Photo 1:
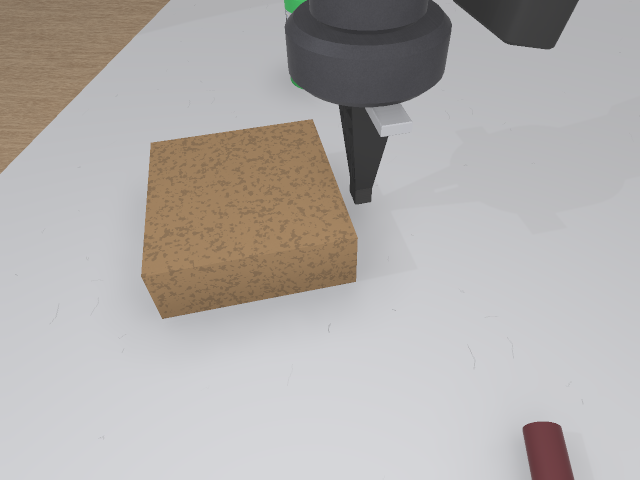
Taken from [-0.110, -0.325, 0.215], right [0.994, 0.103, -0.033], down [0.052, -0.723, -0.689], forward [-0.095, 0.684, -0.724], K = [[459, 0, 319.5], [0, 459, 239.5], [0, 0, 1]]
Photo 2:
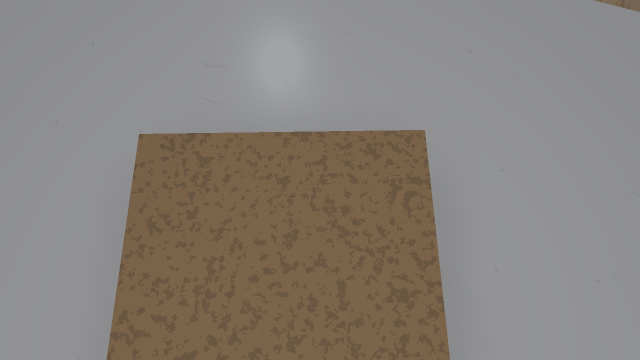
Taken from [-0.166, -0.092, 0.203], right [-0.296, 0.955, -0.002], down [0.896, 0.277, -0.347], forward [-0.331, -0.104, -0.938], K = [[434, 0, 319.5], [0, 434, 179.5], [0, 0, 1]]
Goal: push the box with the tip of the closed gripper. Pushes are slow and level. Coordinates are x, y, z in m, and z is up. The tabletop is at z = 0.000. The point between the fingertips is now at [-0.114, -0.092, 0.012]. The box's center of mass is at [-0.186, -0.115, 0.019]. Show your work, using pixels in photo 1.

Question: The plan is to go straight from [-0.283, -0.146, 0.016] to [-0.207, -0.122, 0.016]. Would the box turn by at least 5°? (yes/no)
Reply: Center of mass: [246, 207]
Path: [83, 238] to [212, 217]
The line of the push goes through the center of mass.
That leaves almost no lever to turn it.
Answer: no
